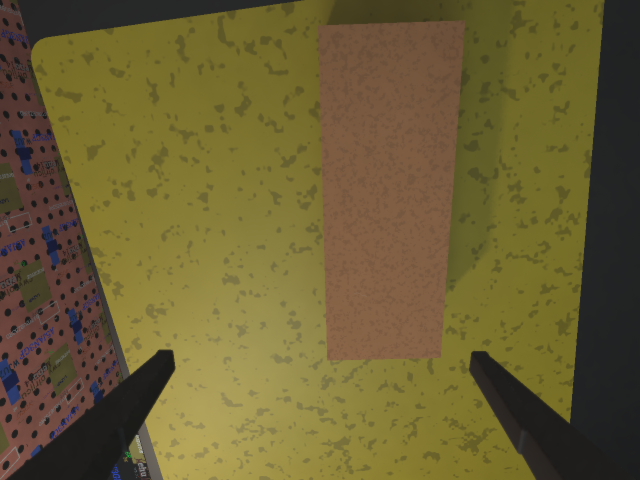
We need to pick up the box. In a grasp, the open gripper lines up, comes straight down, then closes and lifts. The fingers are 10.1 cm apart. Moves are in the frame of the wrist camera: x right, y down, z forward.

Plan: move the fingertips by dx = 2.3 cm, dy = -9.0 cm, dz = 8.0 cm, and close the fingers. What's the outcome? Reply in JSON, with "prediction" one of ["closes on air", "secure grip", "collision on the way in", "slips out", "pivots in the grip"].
{"prediction": "secure grip"}

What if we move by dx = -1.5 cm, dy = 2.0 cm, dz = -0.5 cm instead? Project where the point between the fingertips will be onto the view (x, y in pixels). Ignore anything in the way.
[275, 426]

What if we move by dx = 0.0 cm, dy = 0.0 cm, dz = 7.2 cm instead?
[321, 317]

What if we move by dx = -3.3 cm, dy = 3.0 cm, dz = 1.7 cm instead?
[235, 423]

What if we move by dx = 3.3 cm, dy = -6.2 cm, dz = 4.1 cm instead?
[395, 193]

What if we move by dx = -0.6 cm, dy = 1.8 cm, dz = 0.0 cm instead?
[303, 411]

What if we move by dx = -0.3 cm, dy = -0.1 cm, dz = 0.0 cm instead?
[312, 357]

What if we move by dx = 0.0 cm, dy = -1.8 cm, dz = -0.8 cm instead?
[322, 311]

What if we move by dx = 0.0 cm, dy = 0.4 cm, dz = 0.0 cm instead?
[321, 371]
